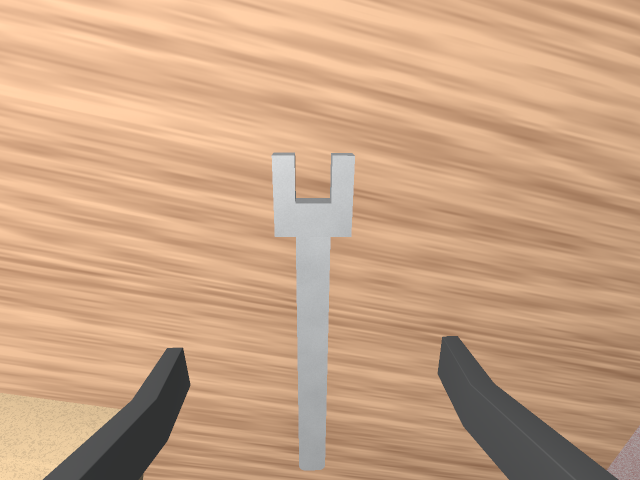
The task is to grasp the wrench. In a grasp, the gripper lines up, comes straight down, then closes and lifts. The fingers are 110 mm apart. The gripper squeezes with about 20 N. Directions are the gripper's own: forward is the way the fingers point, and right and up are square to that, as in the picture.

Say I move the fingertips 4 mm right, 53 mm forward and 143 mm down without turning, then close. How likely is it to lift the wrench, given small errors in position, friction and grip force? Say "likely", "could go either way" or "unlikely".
unlikely
